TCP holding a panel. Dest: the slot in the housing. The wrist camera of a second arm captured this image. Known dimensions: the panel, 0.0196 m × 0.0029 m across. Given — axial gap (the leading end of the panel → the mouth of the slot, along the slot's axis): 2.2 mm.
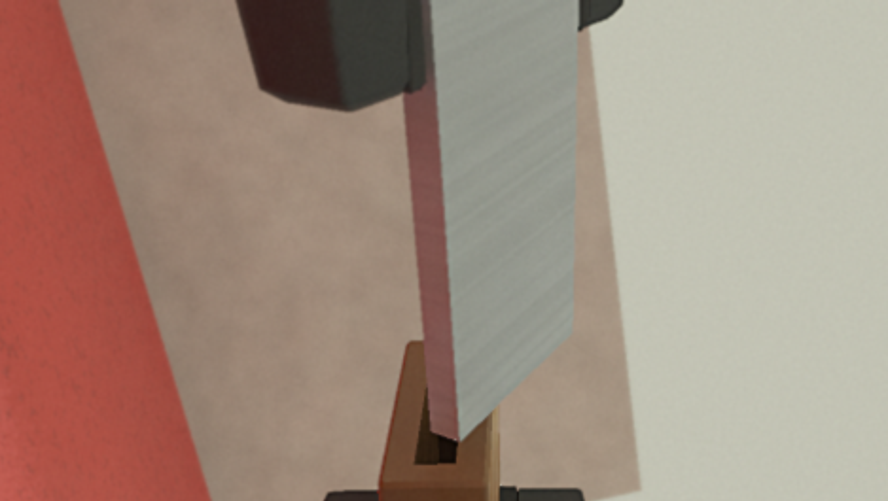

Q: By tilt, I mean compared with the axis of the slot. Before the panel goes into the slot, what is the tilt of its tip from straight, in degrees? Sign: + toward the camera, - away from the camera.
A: -5°
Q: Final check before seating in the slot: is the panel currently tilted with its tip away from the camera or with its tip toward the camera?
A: It is tilted with its tip 5° away from the camera.
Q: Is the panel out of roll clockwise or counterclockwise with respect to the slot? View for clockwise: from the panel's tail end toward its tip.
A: Clockwise
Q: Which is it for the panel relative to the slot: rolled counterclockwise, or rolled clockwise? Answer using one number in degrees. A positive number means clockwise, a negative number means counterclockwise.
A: 31
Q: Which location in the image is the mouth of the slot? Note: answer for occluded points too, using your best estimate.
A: (442, 402)
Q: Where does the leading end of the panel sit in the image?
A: (506, 380)
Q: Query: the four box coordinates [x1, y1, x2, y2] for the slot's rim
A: [413, 350, 467, 464]
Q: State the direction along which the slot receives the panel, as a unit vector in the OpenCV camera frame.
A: [0.01, 0.84, 0.55]
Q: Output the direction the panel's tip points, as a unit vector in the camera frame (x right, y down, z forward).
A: [0.01, 0.78, 0.62]
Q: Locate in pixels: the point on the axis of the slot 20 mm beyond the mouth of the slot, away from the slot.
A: (428, 188)
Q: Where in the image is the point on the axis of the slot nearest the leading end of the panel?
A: (441, 381)
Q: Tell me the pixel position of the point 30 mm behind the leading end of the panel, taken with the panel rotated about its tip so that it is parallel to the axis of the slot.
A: (496, 27)
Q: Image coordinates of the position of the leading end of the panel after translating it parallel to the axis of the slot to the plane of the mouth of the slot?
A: (507, 402)
